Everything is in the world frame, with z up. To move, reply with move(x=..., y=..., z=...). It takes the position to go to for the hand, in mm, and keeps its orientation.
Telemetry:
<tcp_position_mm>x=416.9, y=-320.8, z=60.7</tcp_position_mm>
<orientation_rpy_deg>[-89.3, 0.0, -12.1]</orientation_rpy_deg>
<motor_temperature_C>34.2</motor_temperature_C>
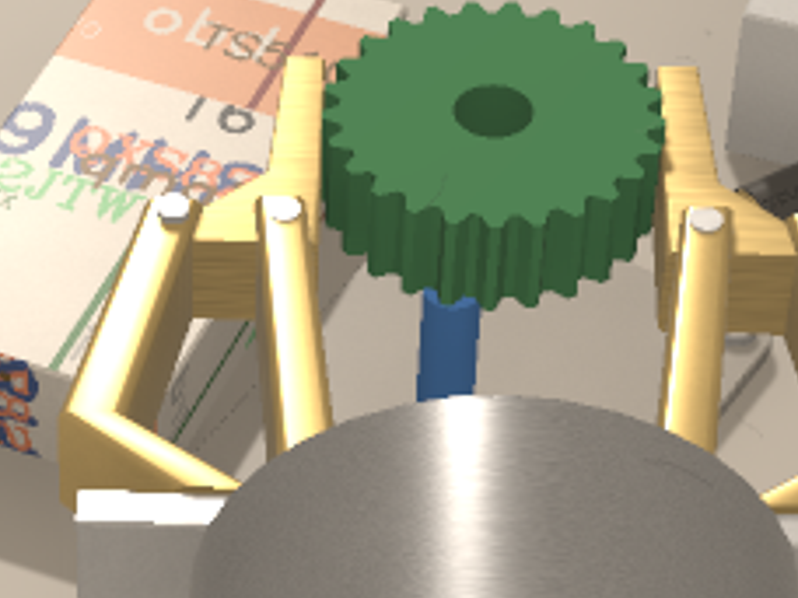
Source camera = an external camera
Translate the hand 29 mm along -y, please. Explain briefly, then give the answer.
Now at x=416.9, y=-320.8, z=60.7
Move by x=0.0, y=-29.0, z=0.0
x: 416.9 + 0.0 = 416.9
y: -320.8 - 29.0 = -349.8
z: 60.7 + 0.0 = 60.7
Answer: move(x=416.9, y=-349.8, z=60.7)
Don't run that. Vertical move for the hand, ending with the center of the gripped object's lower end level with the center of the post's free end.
move(x=416.9, y=-320.8, z=39.1)
